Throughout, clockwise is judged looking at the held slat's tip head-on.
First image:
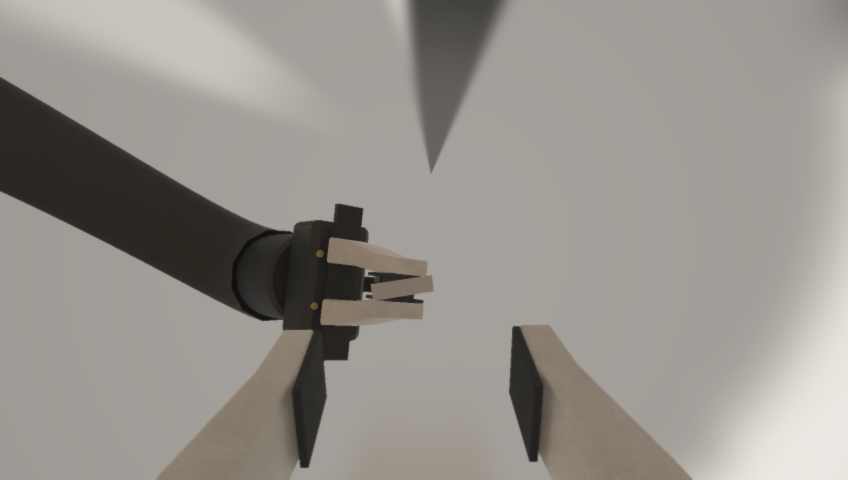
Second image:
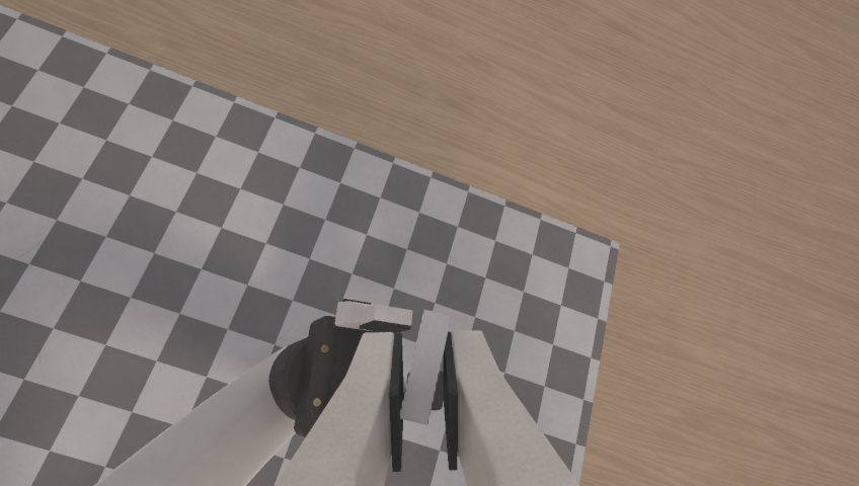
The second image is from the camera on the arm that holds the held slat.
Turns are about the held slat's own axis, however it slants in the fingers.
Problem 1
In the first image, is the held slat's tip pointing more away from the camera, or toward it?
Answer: Toward
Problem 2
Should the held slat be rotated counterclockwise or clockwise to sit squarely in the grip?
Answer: Clockwise
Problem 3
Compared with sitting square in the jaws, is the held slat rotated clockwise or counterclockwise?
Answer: Counterclockwise
